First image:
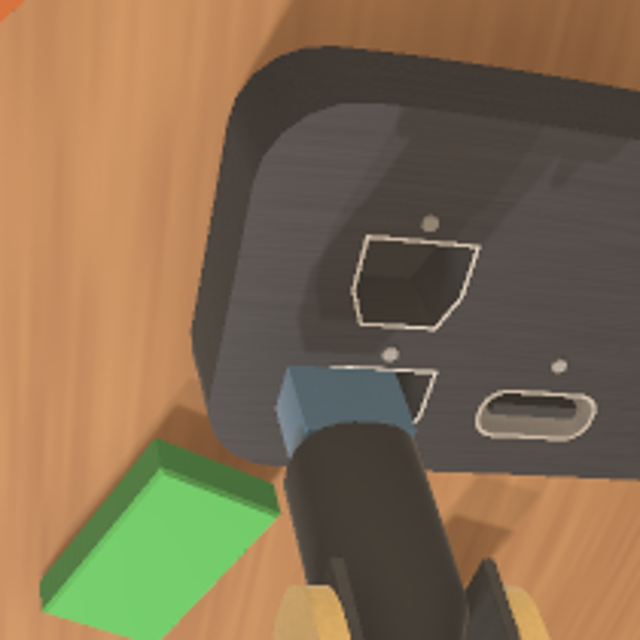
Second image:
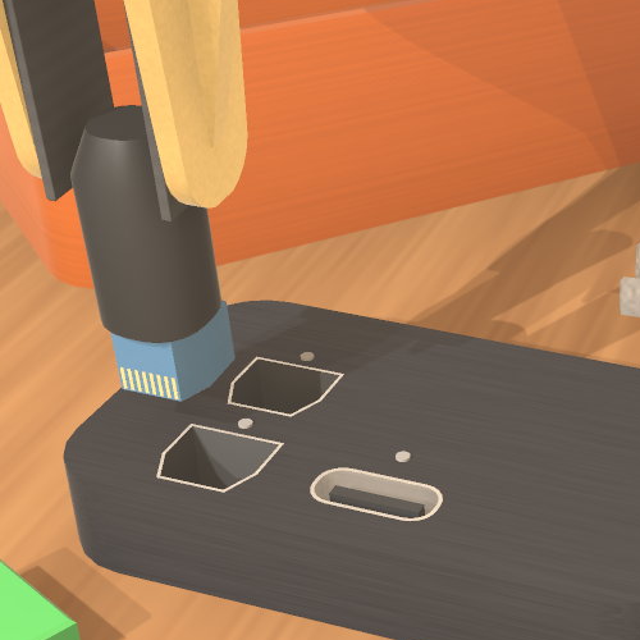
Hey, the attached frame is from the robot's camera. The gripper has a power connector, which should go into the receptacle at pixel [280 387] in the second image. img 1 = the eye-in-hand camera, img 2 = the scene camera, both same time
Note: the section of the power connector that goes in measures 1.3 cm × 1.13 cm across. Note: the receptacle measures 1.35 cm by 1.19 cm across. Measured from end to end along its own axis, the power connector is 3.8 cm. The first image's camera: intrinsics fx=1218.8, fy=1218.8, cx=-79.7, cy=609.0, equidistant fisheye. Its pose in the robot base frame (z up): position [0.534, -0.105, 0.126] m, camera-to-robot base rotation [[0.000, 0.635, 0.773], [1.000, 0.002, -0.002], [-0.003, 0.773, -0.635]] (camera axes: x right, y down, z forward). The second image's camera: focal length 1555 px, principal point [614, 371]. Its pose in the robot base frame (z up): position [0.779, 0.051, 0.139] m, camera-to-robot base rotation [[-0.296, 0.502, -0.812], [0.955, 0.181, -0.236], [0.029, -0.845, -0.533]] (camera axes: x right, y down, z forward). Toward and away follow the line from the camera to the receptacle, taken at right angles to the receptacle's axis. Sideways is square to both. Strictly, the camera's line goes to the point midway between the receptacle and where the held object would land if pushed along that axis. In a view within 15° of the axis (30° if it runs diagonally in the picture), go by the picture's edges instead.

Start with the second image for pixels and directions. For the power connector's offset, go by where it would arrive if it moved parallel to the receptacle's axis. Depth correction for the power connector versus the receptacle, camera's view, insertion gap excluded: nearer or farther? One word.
farther
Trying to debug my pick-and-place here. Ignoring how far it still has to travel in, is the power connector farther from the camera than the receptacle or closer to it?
Closer
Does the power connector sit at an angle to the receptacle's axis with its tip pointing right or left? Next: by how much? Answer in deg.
Right, 2 degrees
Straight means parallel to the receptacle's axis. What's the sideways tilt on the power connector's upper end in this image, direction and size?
Left, 2°
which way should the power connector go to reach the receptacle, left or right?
right
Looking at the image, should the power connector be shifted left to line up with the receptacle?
No
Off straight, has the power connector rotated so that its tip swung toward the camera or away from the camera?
Away from the camera
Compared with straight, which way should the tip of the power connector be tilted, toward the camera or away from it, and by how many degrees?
Toward the camera, 3°
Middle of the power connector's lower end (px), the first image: [329, 401]
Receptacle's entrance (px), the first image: [410, 284]
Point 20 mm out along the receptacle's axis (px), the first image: [464, 397]
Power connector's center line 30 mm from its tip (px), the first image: [390, 611]
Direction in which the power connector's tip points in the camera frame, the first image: [0.00, -0.81, 0.59]
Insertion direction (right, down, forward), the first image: [0.00, -0.77, 0.63]
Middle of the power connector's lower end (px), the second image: [173, 373]
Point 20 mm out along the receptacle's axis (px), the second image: [267, 266]
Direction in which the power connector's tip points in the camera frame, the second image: [-0.01, 0.82, 0.58]
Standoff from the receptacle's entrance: 7.6 mm
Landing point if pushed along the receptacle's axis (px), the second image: [180, 418]
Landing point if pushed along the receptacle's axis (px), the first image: [315, 360]
